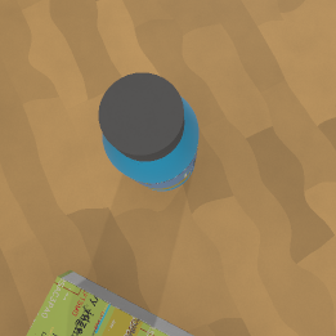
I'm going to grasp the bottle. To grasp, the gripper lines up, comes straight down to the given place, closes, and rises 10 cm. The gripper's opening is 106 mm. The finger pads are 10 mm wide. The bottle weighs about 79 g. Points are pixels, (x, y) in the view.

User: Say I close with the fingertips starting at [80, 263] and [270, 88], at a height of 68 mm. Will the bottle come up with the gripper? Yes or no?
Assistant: No
